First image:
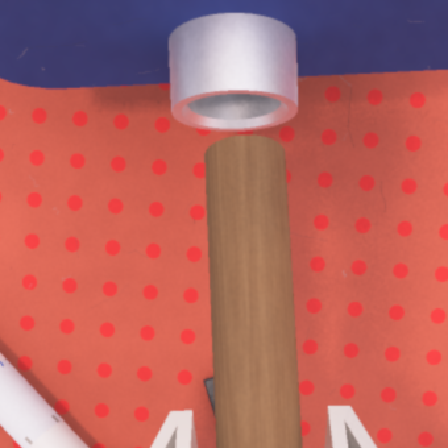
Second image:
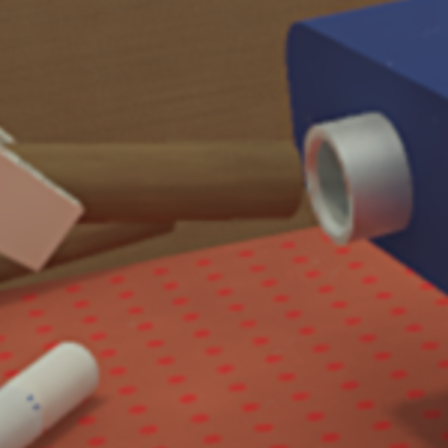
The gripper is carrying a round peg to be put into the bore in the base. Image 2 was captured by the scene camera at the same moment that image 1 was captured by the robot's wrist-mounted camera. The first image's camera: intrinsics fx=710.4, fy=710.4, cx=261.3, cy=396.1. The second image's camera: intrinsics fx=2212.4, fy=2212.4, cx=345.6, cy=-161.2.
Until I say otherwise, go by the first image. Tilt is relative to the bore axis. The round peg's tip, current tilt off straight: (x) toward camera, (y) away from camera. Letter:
y

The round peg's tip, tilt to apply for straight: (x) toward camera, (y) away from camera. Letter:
x

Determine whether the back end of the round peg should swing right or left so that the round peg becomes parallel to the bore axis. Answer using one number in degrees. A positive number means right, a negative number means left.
-1

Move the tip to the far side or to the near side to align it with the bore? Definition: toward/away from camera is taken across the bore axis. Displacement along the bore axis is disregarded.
far side
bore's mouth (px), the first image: (234, 112)
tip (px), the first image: (244, 155)
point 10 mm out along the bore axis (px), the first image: (236, 167)
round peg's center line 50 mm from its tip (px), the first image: (258, 432)
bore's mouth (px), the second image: (328, 185)
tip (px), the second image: (287, 180)
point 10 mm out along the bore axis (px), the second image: (280, 196)
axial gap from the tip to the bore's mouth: 8.8 mm
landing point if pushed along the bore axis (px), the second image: (329, 170)
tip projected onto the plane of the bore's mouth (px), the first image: (243, 105)

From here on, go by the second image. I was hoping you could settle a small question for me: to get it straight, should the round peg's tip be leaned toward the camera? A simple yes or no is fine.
Yes
